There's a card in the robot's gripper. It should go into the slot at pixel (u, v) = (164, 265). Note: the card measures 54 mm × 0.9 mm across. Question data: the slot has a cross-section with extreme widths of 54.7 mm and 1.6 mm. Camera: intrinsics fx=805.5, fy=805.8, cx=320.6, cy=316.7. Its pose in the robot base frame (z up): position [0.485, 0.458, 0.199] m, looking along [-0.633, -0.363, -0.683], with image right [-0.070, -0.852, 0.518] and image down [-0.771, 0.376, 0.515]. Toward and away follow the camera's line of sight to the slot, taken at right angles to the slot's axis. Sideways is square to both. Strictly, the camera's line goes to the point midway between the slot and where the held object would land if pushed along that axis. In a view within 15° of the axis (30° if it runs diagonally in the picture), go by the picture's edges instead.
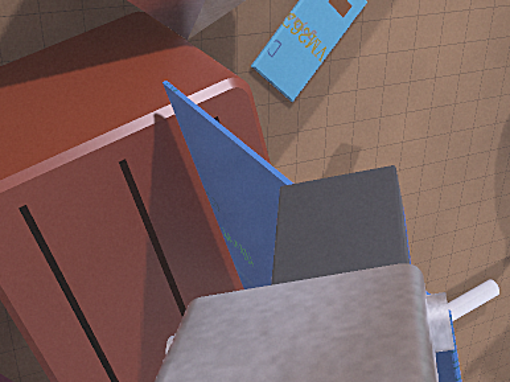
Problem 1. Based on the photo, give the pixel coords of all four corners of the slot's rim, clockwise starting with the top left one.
(119, 165), (126, 162), (201, 347), (195, 350)

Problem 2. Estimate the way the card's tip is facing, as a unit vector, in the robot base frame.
[0.00, 0.00, -1.00]

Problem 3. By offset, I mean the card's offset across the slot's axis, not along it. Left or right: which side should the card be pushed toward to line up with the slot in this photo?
left

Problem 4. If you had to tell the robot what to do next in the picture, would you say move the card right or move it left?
I'd say move it left.

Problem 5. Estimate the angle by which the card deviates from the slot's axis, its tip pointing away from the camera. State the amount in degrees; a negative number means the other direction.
0

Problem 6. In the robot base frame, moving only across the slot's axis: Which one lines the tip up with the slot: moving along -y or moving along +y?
+y

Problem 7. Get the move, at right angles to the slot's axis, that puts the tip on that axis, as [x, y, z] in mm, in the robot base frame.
[-14.5, 12.2, 0.0]

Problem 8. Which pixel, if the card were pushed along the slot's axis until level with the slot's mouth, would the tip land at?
(204, 190)

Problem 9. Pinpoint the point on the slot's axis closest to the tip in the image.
(168, 270)

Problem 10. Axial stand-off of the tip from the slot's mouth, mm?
2 mm

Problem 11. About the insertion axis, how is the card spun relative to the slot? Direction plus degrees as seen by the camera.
CCW 3°

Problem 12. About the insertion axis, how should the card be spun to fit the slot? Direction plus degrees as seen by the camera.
CW 3°

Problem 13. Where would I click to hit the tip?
(208, 194)

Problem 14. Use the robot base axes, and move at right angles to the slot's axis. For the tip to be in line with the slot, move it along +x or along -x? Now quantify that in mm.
-x, 15 mm

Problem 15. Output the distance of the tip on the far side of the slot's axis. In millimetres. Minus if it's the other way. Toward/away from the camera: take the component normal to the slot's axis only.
-8
